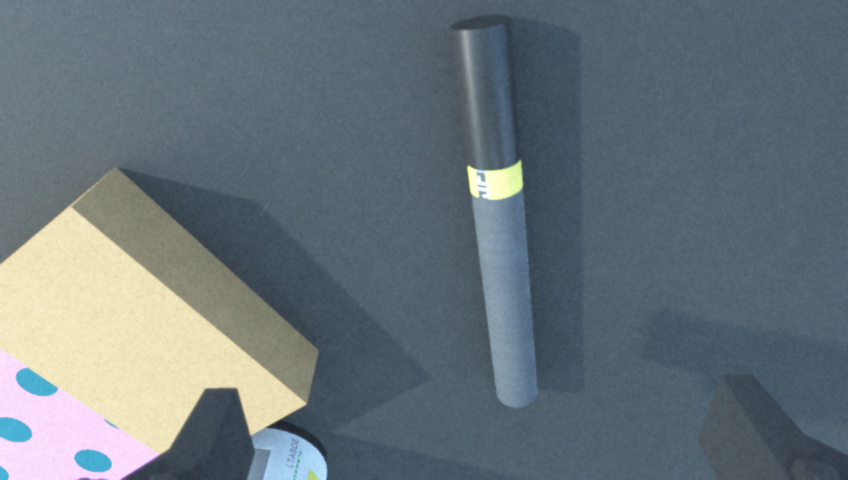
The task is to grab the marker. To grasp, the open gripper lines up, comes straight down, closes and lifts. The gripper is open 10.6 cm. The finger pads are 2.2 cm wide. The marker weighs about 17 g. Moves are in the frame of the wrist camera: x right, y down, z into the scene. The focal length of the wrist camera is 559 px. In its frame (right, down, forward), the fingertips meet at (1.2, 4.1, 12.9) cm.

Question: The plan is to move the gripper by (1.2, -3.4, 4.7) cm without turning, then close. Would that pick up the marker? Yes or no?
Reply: No

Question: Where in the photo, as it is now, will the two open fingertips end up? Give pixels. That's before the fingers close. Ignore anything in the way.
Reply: (332, 264) and (670, 255)

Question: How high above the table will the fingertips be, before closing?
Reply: 1.9 cm

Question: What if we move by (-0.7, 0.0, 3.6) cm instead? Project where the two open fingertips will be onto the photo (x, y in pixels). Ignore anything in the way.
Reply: (261, 382) and (622, 373)

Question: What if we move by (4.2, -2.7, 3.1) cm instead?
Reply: (428, 293) and (801, 283)

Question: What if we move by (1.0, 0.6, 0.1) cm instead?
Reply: (292, 446) and (751, 435)

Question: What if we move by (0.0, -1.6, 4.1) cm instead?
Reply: (289, 324) and (638, 315)

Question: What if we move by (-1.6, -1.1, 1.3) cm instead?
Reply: (200, 360) and (618, 350)
